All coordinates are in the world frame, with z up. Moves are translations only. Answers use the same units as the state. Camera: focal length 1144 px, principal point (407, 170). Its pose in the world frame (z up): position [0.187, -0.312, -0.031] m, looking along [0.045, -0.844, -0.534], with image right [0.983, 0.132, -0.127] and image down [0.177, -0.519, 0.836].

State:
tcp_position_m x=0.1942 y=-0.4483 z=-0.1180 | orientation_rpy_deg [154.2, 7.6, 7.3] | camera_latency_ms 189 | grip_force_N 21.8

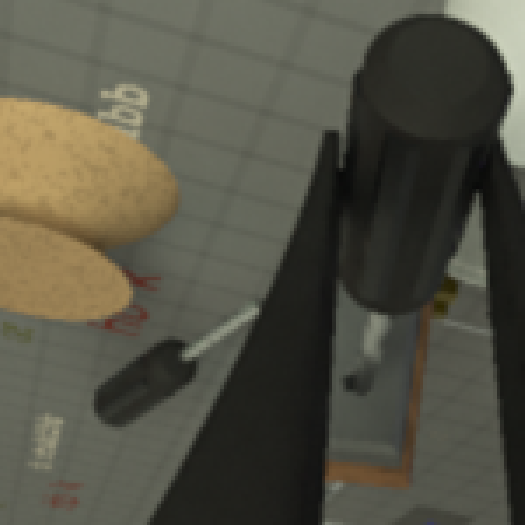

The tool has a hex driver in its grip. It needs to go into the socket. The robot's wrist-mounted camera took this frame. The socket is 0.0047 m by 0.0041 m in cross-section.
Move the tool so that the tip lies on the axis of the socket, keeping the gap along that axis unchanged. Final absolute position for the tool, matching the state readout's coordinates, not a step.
x=0.1922 y=-0.4487 z=-0.1194

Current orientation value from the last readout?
[154.2, 7.6, 7.3]
